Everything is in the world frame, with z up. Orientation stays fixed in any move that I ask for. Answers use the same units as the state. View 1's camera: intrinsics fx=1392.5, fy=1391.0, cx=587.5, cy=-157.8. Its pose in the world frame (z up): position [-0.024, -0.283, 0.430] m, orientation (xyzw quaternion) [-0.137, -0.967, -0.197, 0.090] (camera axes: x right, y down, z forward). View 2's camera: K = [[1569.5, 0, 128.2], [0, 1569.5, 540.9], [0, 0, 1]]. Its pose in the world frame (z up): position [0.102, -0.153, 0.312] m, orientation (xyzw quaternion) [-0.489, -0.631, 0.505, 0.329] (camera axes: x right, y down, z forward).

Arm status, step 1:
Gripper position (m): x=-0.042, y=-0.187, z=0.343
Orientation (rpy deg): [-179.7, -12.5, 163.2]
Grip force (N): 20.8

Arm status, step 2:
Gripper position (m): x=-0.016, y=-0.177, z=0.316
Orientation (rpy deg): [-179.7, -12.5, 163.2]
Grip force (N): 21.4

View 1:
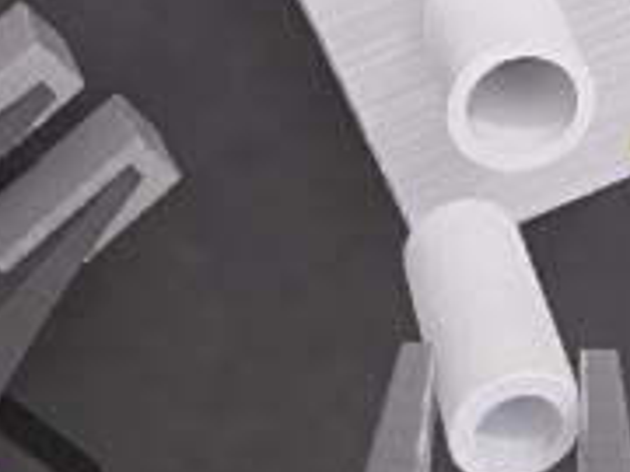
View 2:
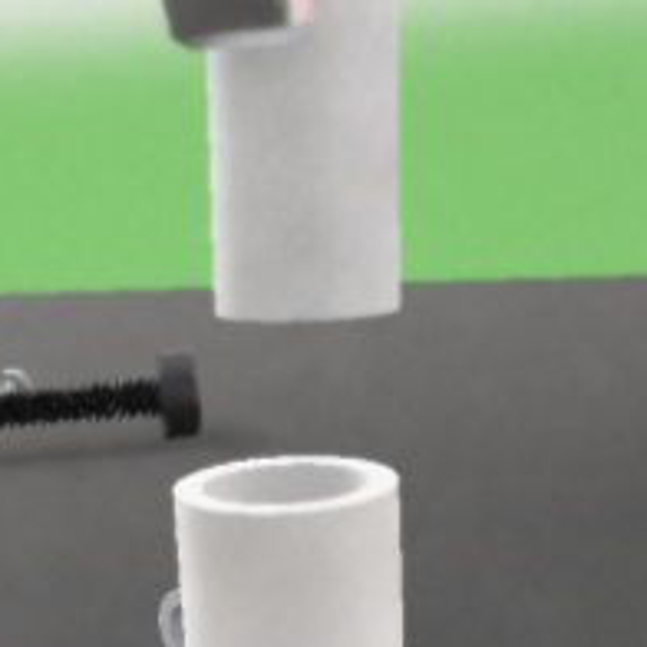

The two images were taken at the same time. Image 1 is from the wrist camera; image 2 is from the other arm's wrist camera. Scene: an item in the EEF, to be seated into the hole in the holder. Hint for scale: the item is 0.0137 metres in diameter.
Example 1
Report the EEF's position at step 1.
x=-0.042, y=-0.187, z=0.343

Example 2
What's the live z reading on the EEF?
0.316 m

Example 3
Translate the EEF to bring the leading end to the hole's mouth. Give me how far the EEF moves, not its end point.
x=-0.012, y=-0.005, z=-0.016
